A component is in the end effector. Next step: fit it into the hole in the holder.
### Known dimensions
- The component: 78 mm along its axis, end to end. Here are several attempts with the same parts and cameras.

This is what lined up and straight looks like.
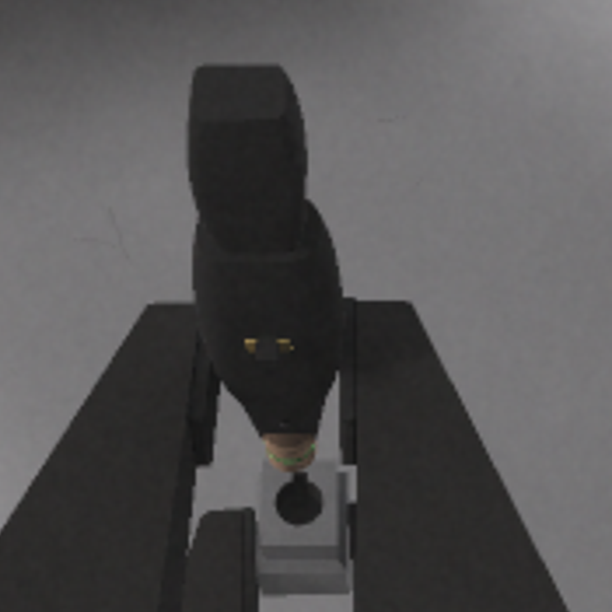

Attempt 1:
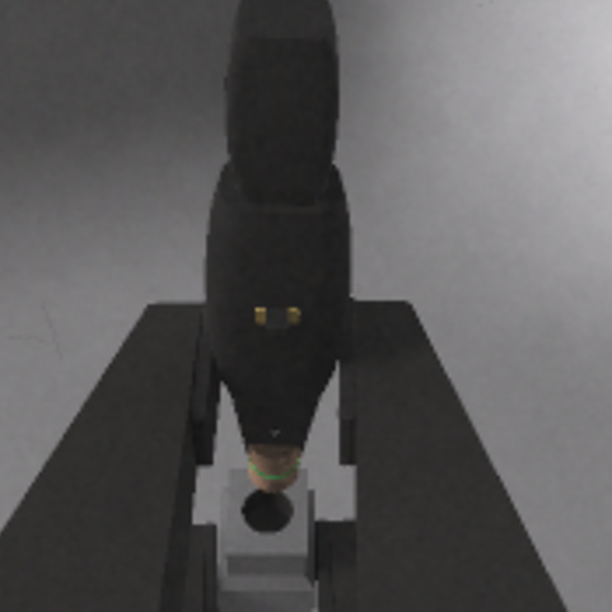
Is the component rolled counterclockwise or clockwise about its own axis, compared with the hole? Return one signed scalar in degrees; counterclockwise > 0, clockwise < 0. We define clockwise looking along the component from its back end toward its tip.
-1
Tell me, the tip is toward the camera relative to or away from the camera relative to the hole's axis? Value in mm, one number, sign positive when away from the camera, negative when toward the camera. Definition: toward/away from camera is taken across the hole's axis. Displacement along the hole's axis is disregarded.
-1.5
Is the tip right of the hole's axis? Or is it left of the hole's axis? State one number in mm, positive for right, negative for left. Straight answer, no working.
+0.7
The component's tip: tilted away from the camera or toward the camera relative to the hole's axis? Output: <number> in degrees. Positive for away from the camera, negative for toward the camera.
0
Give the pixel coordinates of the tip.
(273, 470)
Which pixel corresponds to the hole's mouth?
(267, 510)
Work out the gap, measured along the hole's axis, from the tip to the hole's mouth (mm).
14.4 mm

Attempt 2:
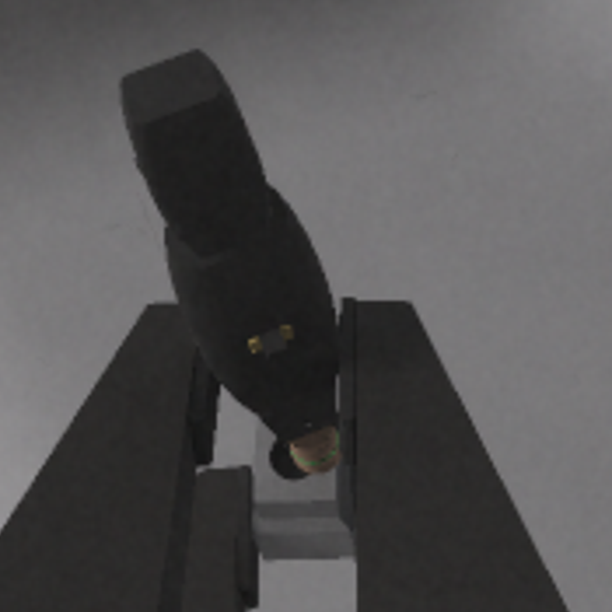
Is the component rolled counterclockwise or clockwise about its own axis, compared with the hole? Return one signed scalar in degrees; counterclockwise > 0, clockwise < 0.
+20
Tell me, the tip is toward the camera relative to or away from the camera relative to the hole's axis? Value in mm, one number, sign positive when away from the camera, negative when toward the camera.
-3.0
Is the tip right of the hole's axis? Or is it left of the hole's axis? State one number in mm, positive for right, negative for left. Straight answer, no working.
+3.2
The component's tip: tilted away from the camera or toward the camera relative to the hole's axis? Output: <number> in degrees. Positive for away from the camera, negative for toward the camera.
-1
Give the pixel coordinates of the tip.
(318, 451)
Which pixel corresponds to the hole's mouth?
(295, 455)
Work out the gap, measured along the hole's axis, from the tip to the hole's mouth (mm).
6.5 mm

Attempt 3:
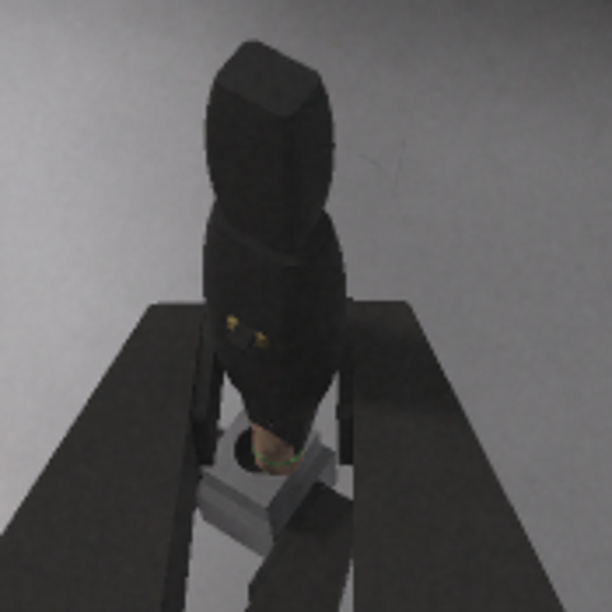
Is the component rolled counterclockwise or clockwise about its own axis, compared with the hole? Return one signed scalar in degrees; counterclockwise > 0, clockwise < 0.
+1
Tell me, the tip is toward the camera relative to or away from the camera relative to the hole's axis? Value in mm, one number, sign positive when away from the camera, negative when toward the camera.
-4.2
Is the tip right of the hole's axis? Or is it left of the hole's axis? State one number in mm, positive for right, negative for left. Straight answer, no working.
+2.5
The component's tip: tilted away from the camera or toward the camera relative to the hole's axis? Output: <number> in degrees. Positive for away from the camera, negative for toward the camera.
-1
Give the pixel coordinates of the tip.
(279, 453)
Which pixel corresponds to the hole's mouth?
(259, 449)
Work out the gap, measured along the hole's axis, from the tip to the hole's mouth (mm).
7.5 mm

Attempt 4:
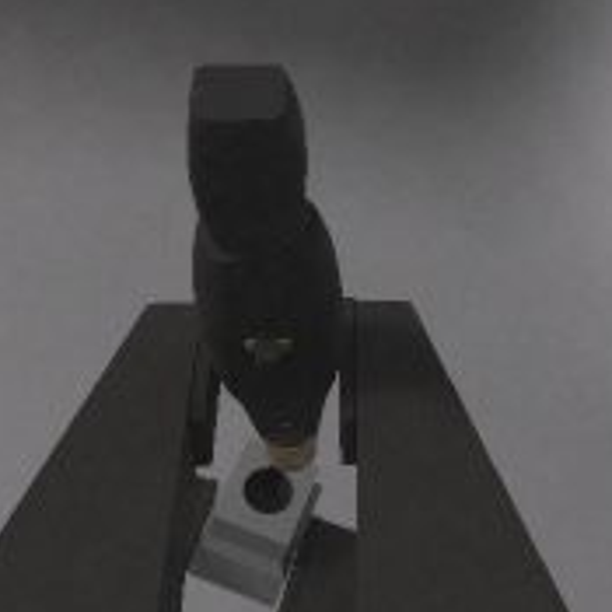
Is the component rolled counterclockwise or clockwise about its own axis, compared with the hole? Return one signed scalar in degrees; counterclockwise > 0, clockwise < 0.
+20
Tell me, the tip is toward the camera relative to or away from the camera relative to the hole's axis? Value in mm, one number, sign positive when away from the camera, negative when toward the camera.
+0.4
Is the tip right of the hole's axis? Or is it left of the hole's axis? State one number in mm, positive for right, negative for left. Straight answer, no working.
+1.3
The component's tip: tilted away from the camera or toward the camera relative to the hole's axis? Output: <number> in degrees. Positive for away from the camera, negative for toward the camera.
+7
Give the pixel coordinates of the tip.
(291, 450)
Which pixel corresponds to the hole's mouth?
(268, 490)
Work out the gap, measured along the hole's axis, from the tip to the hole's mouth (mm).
14.0 mm

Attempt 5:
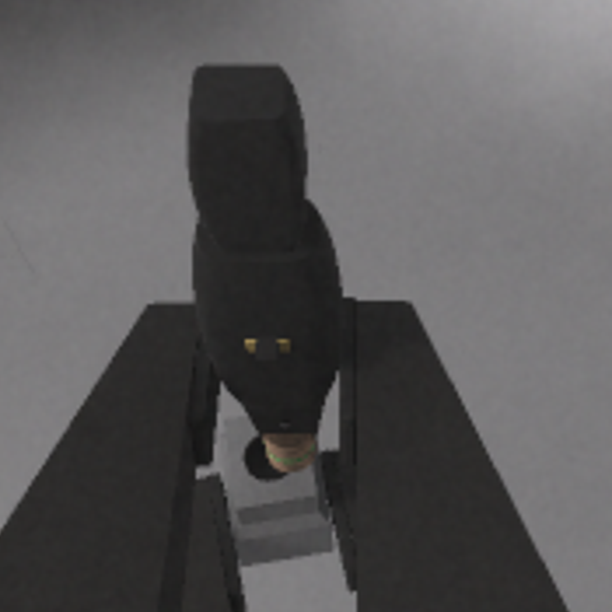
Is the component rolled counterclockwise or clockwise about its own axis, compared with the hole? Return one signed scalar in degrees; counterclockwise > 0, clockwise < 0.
-9
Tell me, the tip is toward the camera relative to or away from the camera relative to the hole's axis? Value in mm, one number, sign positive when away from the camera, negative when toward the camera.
-1.7
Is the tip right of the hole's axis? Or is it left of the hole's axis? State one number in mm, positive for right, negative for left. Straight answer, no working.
+3.1
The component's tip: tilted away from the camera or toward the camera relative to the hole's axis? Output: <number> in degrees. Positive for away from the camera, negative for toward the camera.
0
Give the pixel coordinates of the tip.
(291, 450)
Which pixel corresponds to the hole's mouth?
(269, 456)
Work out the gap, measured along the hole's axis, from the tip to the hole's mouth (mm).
5.4 mm
